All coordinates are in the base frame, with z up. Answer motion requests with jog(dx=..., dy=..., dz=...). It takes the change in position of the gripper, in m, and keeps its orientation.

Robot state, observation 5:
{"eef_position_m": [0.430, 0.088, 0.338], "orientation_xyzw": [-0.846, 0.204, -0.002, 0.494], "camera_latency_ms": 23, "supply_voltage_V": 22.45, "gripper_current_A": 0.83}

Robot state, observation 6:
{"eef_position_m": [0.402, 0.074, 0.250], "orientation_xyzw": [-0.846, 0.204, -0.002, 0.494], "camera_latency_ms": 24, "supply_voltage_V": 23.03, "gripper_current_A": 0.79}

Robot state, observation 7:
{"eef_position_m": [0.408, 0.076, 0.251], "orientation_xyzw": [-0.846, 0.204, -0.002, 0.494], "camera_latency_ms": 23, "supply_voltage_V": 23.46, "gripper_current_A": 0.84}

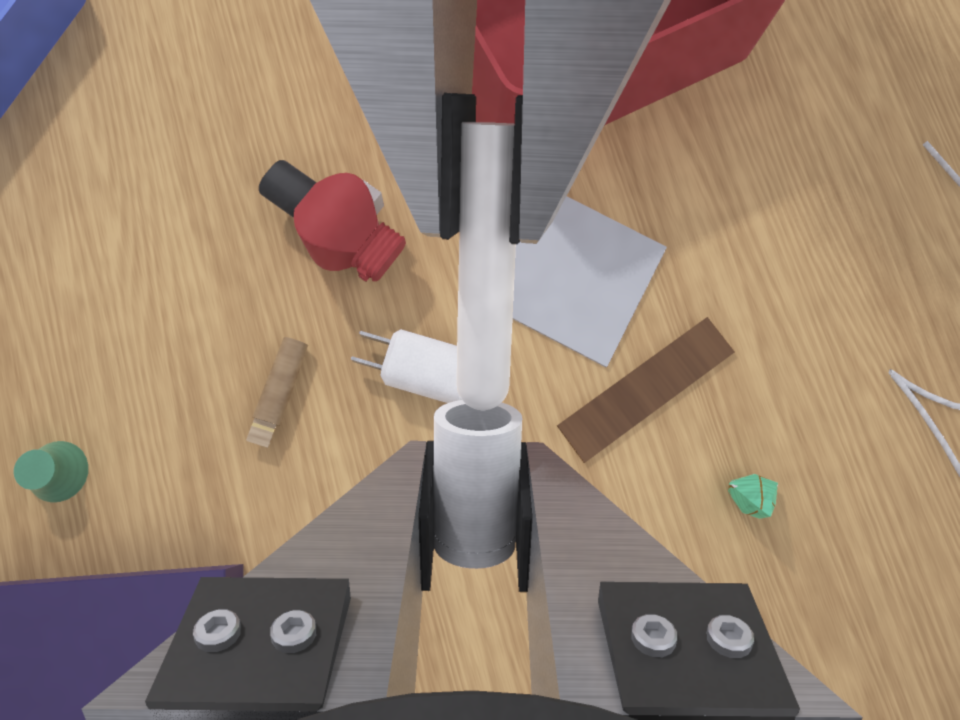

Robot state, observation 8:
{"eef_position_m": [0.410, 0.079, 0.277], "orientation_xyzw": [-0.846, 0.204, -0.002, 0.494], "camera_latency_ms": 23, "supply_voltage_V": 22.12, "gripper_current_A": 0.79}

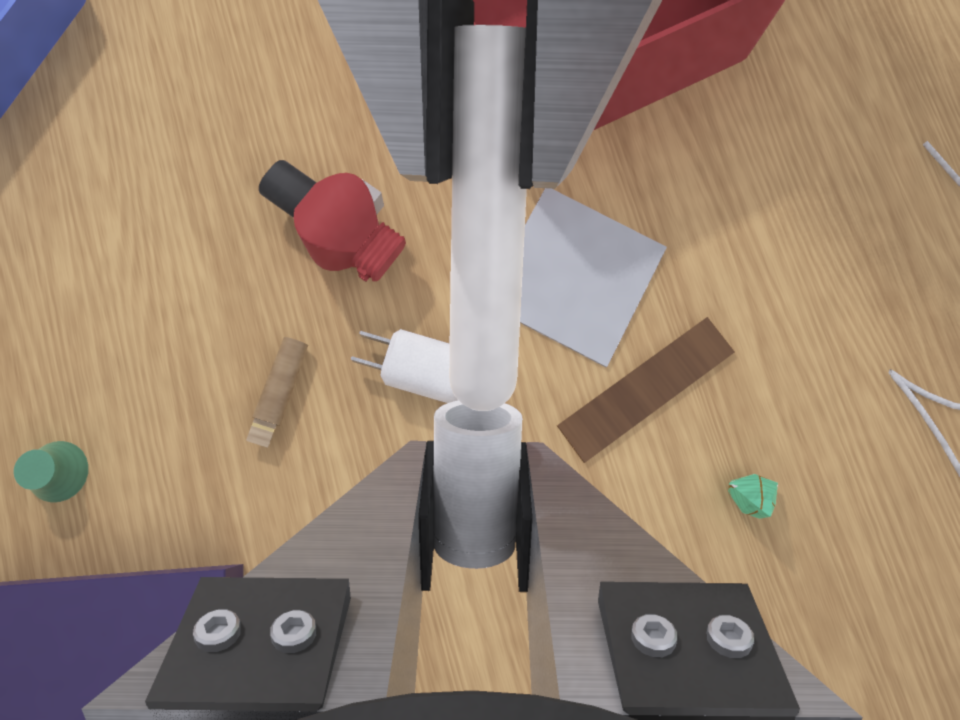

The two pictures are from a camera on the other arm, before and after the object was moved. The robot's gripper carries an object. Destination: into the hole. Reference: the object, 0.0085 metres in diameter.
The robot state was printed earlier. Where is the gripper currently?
[0.410, 0.079, 0.277]
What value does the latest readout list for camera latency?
23 ms
